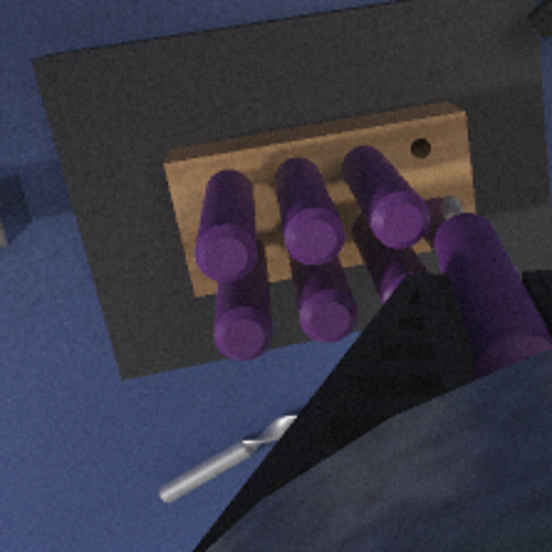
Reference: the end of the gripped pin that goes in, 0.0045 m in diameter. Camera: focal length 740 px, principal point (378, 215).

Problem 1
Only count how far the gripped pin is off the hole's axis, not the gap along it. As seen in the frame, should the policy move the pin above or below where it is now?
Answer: Above
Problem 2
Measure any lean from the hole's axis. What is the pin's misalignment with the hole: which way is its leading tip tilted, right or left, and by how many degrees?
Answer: Right, 8 degrees
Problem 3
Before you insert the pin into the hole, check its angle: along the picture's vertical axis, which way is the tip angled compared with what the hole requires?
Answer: Up
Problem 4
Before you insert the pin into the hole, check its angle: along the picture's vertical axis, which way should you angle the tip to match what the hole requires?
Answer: Down
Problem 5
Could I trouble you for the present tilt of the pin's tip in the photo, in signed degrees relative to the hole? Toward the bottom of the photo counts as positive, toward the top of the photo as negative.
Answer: -3°
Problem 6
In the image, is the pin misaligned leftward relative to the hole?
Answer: Yes
